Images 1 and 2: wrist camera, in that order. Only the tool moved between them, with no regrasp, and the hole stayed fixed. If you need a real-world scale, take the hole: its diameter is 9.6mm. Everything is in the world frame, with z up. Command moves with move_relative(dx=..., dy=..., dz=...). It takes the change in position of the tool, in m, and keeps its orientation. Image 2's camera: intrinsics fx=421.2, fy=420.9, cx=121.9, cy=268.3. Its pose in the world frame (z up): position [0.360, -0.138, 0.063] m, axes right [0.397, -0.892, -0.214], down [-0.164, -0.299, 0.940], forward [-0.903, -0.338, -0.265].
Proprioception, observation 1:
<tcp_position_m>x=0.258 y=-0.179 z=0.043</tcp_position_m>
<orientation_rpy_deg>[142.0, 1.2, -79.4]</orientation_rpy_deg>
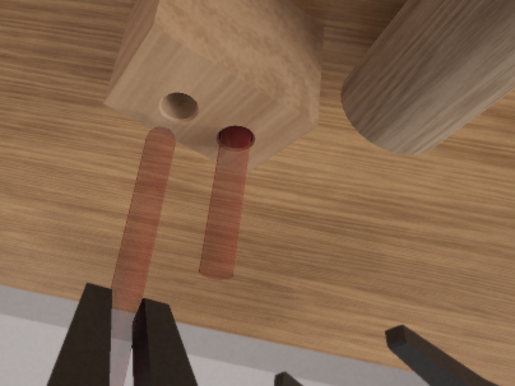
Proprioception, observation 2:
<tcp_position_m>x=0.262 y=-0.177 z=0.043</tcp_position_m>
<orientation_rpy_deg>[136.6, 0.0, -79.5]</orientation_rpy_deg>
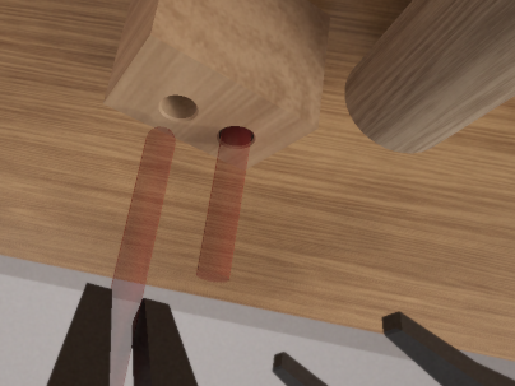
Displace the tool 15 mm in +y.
move_relative(dx=0.000, dy=0.015, dz=0.000)
